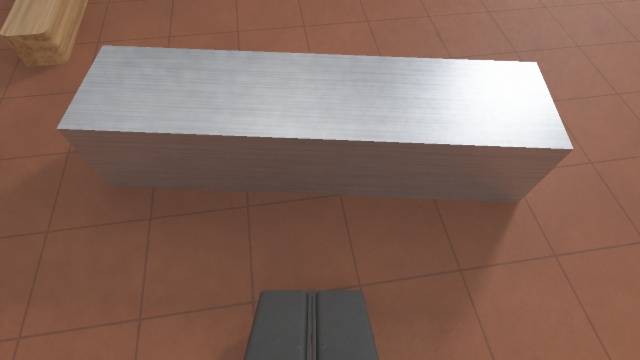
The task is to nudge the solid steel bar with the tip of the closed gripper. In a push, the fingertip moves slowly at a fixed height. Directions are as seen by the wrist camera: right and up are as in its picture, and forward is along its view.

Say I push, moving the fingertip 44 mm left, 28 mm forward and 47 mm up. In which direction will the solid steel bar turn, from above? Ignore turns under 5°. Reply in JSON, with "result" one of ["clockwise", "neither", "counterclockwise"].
{"result": "clockwise"}
